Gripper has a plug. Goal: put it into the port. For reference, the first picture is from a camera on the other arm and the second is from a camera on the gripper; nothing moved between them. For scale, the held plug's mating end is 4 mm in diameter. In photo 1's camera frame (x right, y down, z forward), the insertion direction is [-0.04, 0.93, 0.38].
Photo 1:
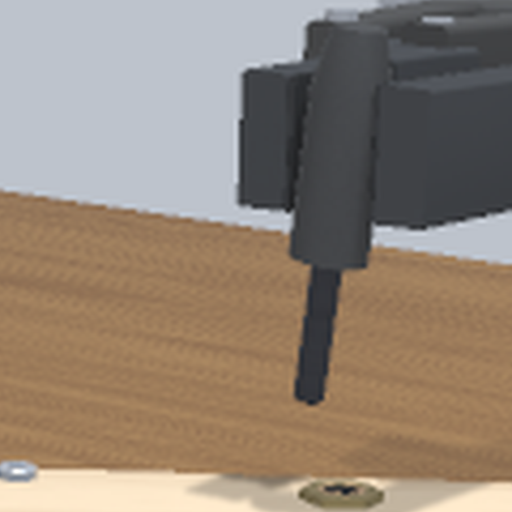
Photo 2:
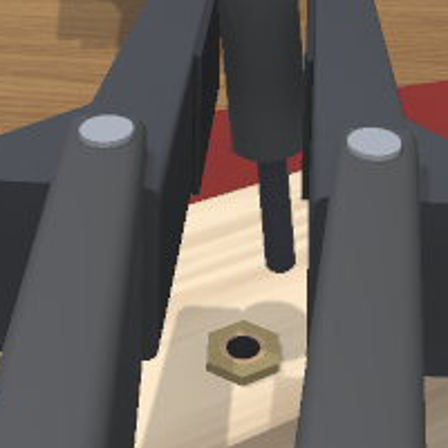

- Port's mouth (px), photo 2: (243, 347)
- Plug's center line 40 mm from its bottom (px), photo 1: (353, 77)
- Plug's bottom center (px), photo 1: (308, 401)
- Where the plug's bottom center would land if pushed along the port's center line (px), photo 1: (304, 486)
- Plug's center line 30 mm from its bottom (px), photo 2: (262, 53)
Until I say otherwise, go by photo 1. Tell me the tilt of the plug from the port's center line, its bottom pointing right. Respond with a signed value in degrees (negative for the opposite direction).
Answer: -5
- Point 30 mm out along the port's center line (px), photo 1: (353, 251)
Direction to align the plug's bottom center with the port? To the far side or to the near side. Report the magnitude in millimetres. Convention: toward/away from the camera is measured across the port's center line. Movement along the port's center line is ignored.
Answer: Near side, 1 mm
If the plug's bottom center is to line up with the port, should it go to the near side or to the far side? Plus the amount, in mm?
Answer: Near side, 1 mm
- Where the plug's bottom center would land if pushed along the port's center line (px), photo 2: (278, 340)
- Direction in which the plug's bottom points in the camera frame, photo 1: [-0.13, 0.90, 0.42]
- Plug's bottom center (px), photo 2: (280, 266)
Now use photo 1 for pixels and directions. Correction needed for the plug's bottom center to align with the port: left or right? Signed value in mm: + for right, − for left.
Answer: 5
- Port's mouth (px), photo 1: (342, 489)
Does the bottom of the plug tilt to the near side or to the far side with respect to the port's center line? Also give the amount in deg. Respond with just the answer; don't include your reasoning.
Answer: Far side, 3°
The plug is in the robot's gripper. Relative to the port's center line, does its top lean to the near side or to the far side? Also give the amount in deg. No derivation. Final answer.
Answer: Near side, 3°
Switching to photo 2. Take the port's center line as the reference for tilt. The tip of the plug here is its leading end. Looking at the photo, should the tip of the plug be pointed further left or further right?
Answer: It should be pointed further left.
